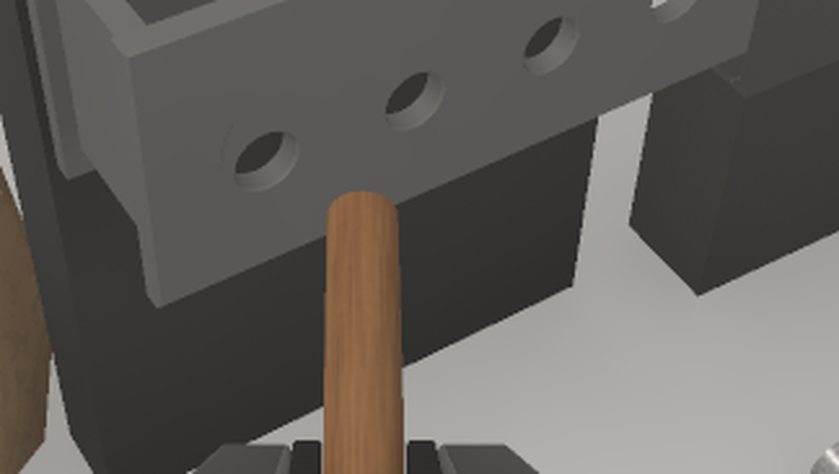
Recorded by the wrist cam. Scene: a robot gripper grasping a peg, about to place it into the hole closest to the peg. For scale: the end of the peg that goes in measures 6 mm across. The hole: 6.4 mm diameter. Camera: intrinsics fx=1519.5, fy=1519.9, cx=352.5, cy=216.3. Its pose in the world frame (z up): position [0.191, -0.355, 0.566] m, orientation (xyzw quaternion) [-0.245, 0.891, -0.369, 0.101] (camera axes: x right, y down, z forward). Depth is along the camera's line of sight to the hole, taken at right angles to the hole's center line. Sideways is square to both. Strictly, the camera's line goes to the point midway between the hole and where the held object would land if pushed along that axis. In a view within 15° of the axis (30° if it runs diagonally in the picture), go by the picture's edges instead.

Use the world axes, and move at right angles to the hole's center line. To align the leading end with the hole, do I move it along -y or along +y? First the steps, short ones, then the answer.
Move right ≈ -3.3 mm, along [-0.42, -0.79, 0.45]
Move to the far side ≈ 3.8 mm, along [-0.21, -0.40, -0.89]
y: -3.3 × -0.79 + 3.8 × -0.4 = 1.1 mm
So: +y

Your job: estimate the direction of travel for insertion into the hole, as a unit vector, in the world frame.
[0.88, -0.47, 0.00]

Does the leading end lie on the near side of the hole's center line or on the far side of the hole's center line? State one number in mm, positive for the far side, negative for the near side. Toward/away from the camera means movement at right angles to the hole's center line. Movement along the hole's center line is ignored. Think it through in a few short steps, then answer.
Leading end at x=362, y=216, hole at x=266, y=161
Gap along the axis ≈ 14.8 mm
Pushed straight in, it lands at x=276, y=117
Its miss has a component of 27.4 px to the near side
Scale that way ≈ 7.25 px/mm
Offset = 27.4 / 7.25 = 3.8 mm
So: -3.8

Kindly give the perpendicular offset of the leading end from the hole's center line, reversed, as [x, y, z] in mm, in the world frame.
[0.6, 1.1, -4.9]

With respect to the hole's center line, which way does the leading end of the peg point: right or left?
Right

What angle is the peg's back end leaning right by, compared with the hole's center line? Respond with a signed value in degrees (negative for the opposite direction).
-28

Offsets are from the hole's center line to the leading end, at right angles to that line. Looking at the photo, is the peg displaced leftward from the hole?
No

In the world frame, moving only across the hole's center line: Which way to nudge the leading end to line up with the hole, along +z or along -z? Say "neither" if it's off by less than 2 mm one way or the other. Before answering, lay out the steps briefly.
Move right ≈ -3.3 mm, along [-0.42, -0.79, 0.45]
Move to the far side ≈ 3.8 mm, along [-0.21, -0.40, -0.89]
z: -3.3 × 0.45 + 3.8 × -0.89 = -4.9 mm
So: -z

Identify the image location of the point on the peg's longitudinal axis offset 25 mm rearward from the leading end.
x=363, y=459

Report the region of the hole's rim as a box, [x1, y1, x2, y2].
[236, 133, 296, 189]

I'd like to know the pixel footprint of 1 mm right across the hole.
10.8

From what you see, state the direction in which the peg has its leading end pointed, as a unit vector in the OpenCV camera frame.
[0.00, -0.71, 0.71]

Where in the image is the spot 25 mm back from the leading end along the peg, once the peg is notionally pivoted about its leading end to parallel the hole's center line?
x=539, y=419
